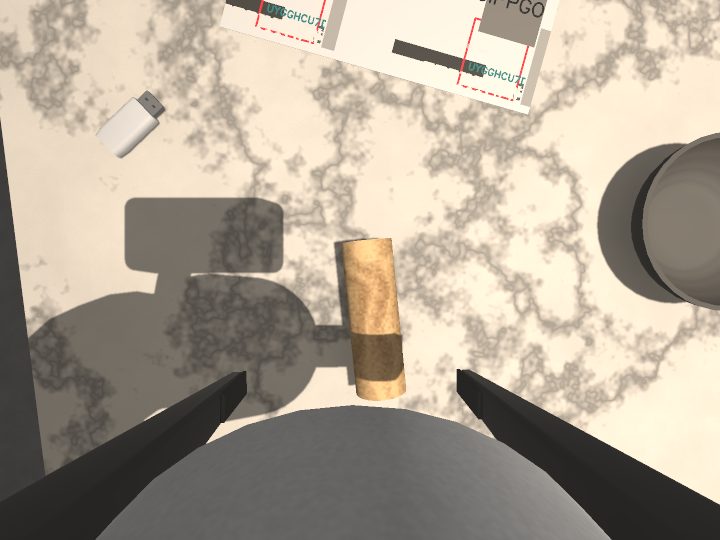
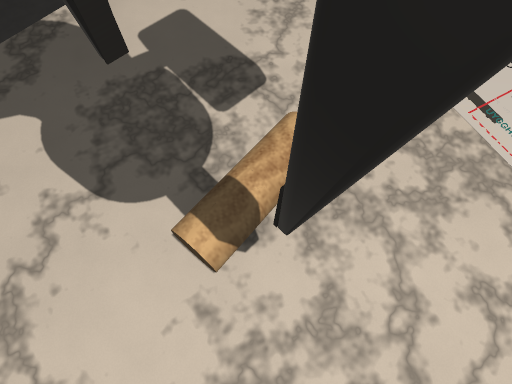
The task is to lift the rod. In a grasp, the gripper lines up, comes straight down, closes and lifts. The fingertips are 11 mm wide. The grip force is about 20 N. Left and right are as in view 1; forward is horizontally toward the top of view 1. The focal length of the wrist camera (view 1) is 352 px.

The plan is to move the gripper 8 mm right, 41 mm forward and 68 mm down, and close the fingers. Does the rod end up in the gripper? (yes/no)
yes

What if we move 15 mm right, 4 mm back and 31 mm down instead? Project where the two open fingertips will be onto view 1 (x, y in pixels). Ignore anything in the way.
[292, 369] and [466, 367]

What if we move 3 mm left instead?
[240, 382] and [449, 380]

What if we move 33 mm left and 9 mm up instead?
[163, 390] and [386, 387]

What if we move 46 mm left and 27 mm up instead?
[100, 408] and [355, 405]

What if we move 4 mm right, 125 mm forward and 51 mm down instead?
[277, 140] and [439, 141]

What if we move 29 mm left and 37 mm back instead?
[183, 463] and [392, 460]

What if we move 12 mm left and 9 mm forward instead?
[219, 361] and [430, 359]
